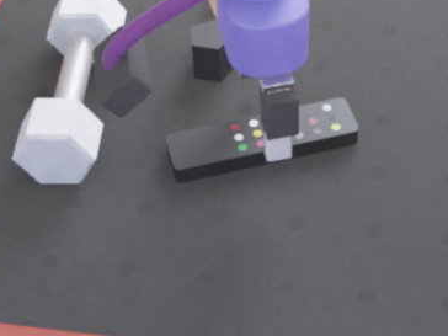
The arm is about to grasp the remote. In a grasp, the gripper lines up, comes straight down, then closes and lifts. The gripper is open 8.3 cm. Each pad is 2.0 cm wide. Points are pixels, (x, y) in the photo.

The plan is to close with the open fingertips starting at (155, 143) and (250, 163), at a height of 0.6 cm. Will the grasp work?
No
